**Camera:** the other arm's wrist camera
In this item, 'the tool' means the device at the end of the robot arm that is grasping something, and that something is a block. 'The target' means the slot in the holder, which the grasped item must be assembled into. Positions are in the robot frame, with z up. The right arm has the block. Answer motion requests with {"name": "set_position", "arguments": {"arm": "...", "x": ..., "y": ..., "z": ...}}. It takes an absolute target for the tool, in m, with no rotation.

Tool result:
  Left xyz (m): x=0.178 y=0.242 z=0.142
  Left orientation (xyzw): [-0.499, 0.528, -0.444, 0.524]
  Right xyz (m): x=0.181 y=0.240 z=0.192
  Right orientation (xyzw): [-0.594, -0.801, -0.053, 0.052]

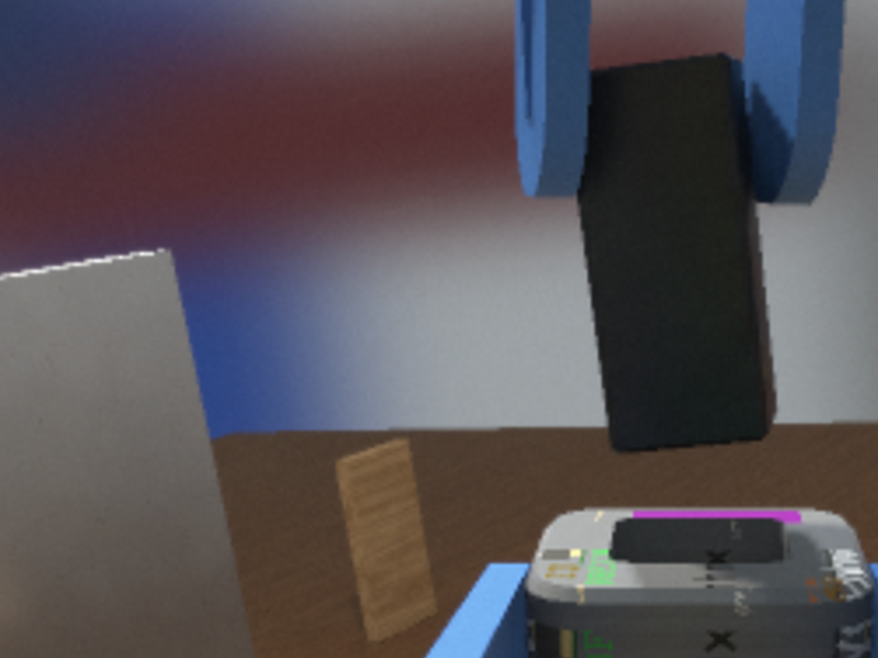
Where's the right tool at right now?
x=0.181 y=0.240 z=0.192
